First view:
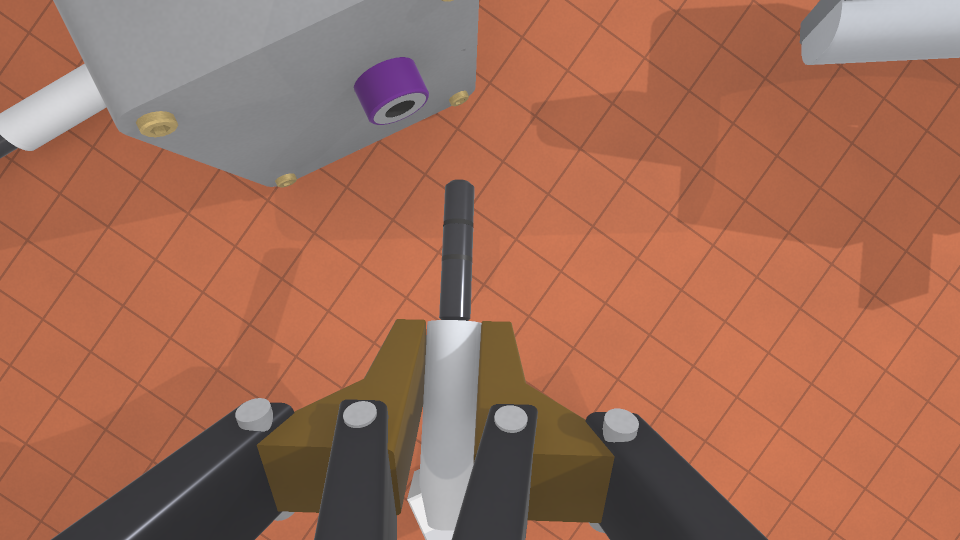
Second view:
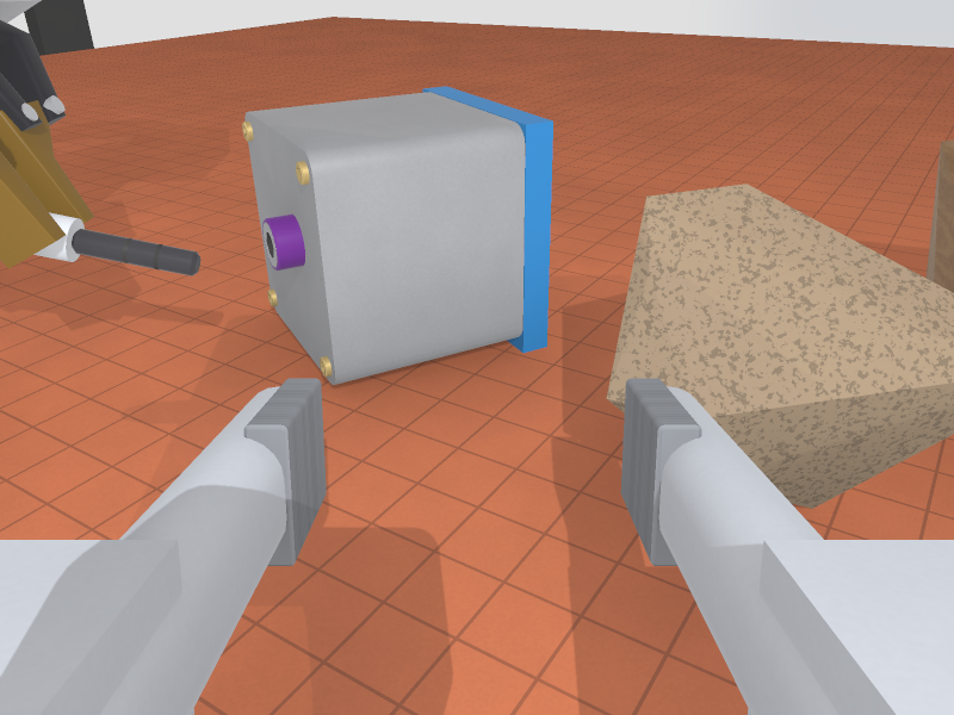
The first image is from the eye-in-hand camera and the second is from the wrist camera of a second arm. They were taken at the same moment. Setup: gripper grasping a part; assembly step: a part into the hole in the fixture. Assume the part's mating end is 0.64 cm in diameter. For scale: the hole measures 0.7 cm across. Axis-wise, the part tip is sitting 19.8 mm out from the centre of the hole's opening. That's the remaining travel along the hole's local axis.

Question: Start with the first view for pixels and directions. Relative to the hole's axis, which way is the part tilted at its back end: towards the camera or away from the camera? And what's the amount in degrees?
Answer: towards, 16 degrees
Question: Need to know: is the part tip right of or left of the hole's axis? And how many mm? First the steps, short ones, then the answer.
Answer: Tip at (459,183), hole at (400,108)
Gap along the axis ≈ 19.8 mm
Pushed straight in, it lands at (420,99)
Its miss has a component of 22.0 px right
Scale that way ≈ 4.68 px/mm
Offset = 22.0 / 4.68 = 4.7 mm
=> right, 4.7 mm
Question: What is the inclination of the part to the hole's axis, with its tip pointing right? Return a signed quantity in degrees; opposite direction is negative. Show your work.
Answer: Tip at (459,183)
50 mm back along its center line: (450,427)
If it were straight, that would be at (558,391)
The difference has a component of 107.1 px left
At about 4.86 px/mm, that's 107.1 / 4.86 = 22.0 mm
Its back end leans asin(22.0 / 50) = 26° that way, so its tip points right
=> +26
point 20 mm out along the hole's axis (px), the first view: (440,193)
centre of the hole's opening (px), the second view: (270,245)
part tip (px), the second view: (198,264)
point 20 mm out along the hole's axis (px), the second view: (193,258)
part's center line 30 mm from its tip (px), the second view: (75,240)
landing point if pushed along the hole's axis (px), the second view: (275,250)
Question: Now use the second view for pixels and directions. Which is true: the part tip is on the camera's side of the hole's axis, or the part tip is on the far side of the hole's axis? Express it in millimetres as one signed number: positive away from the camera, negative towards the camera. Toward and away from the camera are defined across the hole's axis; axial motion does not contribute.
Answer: -4.4
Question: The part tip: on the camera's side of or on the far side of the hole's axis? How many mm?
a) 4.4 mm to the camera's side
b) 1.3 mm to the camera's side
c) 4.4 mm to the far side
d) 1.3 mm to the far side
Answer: a
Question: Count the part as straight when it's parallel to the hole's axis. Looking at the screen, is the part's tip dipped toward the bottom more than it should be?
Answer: Yes
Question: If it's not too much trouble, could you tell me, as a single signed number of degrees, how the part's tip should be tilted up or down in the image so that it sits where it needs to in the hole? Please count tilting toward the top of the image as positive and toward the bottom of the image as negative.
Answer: +22°
